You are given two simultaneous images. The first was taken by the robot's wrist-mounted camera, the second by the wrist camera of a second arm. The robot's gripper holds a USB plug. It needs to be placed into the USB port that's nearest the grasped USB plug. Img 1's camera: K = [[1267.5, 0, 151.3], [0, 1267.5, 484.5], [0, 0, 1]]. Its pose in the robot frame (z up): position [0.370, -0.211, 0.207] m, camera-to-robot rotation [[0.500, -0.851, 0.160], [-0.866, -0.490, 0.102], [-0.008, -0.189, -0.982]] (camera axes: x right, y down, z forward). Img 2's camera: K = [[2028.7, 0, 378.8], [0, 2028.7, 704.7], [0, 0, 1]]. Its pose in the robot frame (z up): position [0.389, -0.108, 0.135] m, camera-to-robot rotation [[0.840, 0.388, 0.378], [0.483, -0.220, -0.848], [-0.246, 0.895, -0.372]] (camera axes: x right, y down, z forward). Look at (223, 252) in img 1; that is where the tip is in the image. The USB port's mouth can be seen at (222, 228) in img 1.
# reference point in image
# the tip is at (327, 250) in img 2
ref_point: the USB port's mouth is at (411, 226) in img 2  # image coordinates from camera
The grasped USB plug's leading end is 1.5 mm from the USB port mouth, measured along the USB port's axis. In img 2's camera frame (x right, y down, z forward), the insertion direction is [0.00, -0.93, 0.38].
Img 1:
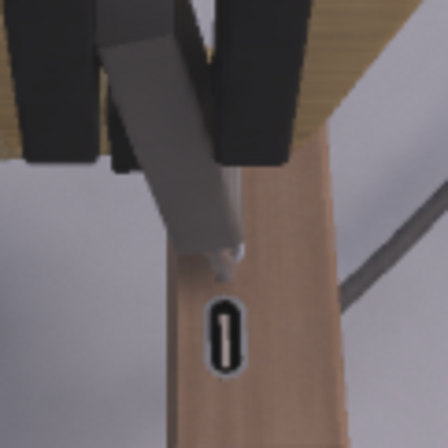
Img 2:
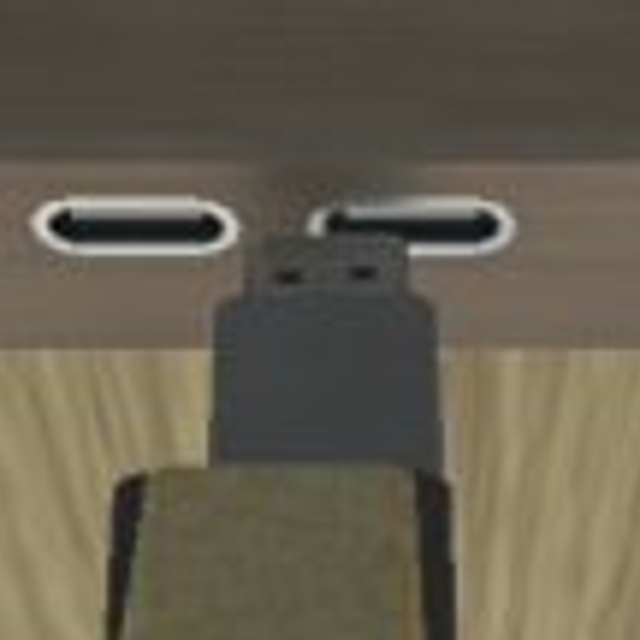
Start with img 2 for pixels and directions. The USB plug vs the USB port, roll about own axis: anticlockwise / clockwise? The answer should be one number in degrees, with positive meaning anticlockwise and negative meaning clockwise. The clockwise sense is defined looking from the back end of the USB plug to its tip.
0.0
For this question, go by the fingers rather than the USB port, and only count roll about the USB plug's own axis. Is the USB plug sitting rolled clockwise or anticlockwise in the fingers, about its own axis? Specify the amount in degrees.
0.1° clockwise
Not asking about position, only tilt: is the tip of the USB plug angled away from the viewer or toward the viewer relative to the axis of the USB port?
away
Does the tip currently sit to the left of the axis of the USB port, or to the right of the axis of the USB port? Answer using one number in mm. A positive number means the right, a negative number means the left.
-4
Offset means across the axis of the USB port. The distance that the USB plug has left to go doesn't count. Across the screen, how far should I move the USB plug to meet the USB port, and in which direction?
4 mm to the right
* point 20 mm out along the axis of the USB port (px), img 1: (233, 103)
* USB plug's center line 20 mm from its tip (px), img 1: (180, 129)
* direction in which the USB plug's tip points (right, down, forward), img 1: [0.25, 0.43, 0.87]
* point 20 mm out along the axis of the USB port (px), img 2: (414, 580)
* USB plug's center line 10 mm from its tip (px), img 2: (326, 390)
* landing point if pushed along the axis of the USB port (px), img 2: (327, 225)
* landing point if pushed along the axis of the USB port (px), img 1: (223, 260)
